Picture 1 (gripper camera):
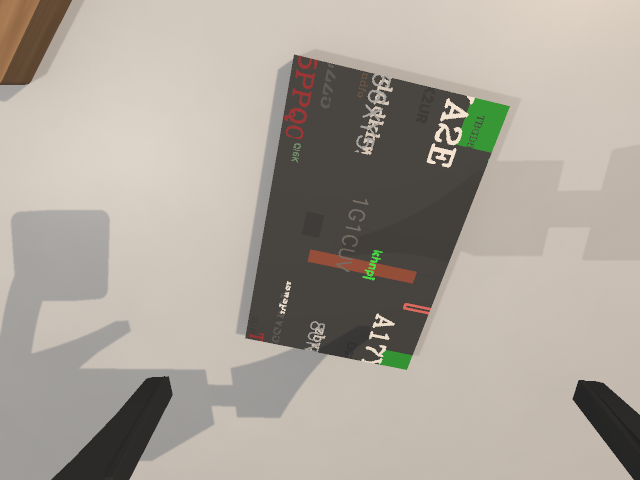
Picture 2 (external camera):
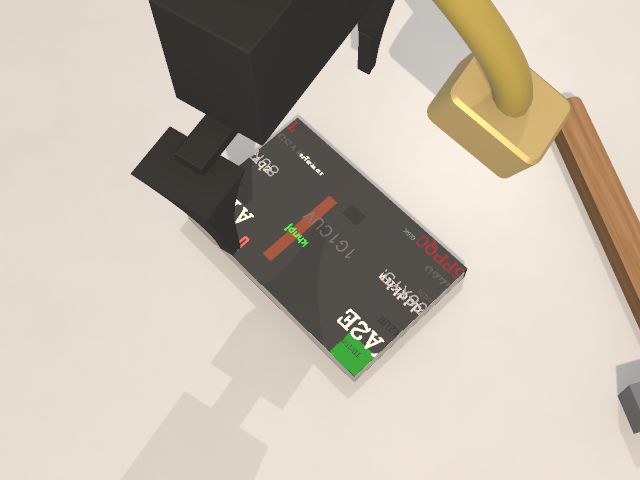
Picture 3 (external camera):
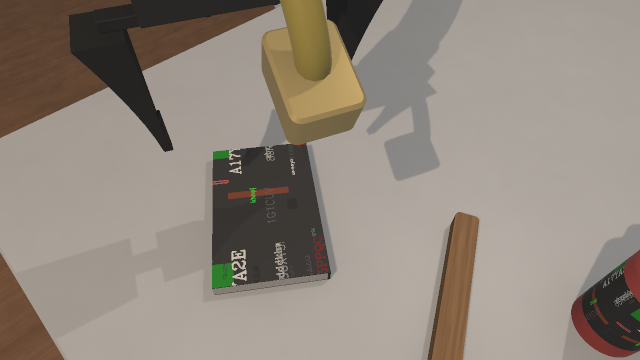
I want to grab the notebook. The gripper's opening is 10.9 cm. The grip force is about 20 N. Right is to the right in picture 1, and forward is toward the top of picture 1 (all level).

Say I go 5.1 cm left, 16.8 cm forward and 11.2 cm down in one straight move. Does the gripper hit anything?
Yes
